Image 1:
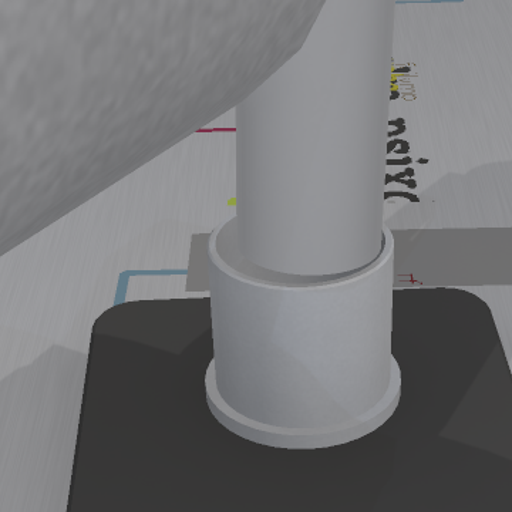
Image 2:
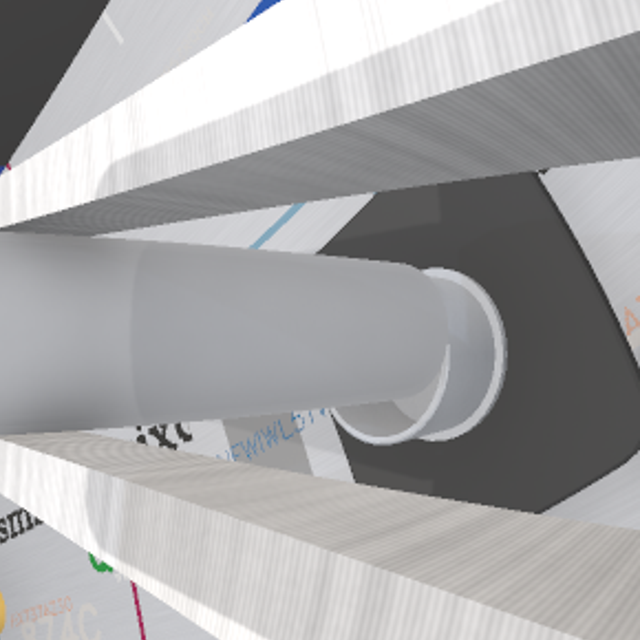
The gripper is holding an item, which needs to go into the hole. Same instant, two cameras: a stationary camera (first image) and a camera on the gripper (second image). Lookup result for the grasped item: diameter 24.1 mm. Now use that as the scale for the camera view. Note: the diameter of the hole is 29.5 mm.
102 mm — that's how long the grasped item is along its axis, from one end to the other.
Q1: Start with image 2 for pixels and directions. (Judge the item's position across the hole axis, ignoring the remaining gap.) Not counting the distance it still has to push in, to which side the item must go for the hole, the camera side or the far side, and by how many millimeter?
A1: To the far side, 6.3 mm.
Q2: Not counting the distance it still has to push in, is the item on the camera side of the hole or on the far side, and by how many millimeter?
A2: On the camera side, 6.3 mm.
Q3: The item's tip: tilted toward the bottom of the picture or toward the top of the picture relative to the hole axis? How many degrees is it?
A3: 0 deg
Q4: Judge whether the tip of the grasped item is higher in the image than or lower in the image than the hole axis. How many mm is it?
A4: 4.8 mm higher
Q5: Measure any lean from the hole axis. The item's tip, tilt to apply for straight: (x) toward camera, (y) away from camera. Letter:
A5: y
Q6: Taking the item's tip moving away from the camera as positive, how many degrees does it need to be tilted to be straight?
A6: 4°
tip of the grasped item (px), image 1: [308, 242]
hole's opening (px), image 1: [300, 240]
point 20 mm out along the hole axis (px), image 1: [298, 132]
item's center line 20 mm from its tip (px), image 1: [311, 127]
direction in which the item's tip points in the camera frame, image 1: [-0.02, 0.84, 0.54]
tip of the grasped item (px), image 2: [396, 331]
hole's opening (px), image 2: [378, 358]
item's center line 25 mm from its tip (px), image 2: [322, 331]
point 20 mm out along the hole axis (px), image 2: [328, 361]
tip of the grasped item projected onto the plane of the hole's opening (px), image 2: [404, 331]
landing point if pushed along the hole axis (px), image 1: [309, 262]
